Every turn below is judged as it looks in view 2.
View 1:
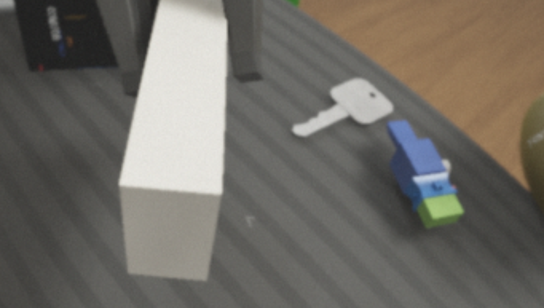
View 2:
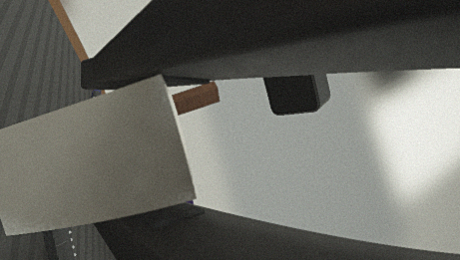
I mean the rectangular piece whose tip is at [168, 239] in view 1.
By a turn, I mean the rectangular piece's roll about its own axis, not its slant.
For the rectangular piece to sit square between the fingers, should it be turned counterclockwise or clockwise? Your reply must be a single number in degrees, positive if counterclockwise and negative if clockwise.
-18
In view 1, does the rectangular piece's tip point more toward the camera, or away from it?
Toward
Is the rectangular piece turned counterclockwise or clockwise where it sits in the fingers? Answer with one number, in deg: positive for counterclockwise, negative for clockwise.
18
